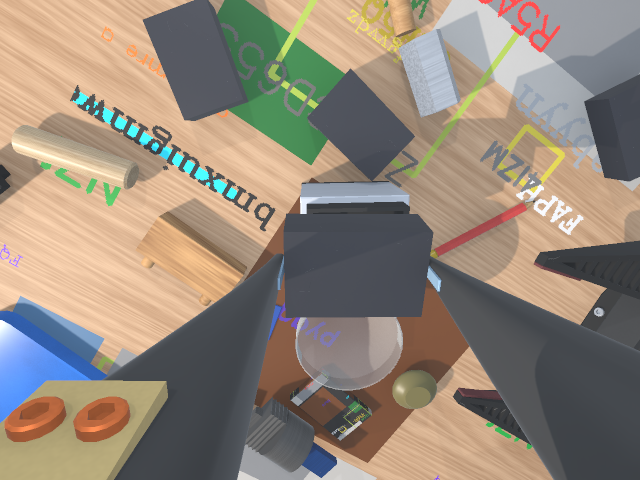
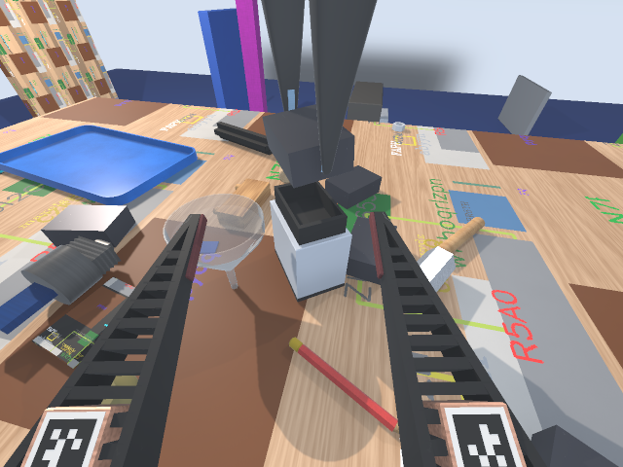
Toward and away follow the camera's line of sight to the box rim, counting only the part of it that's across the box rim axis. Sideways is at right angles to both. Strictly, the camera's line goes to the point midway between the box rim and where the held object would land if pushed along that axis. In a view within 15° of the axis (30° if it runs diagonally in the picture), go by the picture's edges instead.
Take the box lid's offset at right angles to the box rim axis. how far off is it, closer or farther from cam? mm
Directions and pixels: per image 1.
closer, 4.4 mm
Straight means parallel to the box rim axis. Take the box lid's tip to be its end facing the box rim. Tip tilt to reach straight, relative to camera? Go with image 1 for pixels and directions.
6° away from the camera.
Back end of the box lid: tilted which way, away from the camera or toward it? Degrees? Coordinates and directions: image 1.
Away from the camera, 6°
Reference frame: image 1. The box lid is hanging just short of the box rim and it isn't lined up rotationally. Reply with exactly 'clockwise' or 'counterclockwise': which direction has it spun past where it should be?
clockwise
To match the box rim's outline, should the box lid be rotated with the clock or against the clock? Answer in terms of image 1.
against
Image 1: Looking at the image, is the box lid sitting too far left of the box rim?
Yes
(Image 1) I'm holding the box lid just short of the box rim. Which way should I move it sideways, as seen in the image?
Right.
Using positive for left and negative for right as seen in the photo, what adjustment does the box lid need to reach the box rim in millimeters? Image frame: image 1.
-5.8 mm
